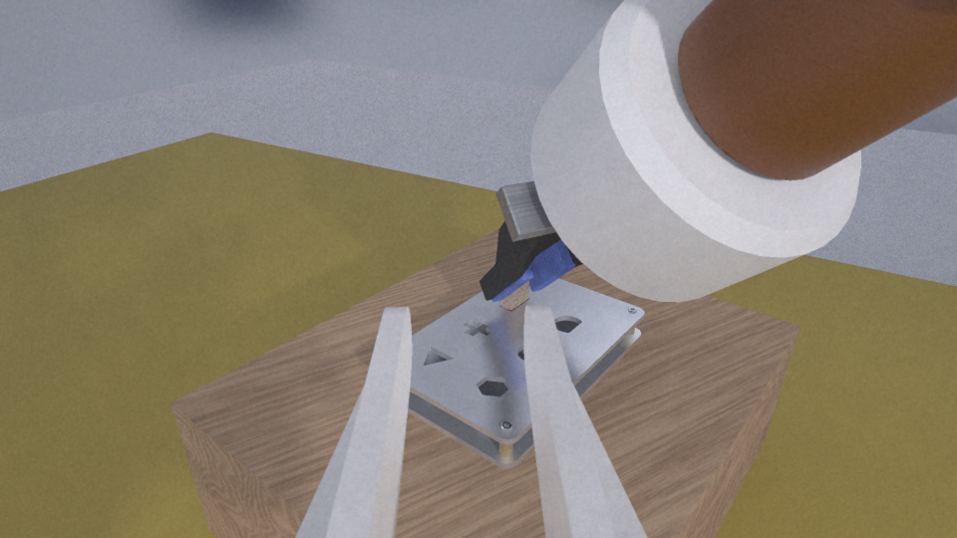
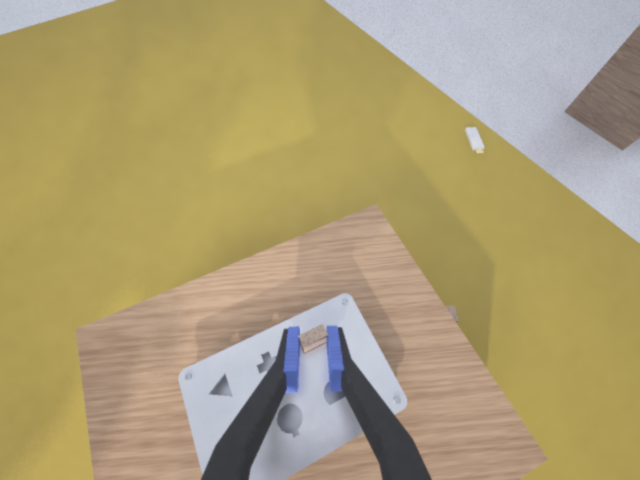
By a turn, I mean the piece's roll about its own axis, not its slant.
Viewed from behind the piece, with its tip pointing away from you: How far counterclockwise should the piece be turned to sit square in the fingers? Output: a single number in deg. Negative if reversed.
-24
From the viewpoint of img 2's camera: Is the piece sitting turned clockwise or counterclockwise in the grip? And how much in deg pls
24° counterclockwise
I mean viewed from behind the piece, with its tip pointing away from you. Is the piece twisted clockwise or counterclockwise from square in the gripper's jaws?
counterclockwise
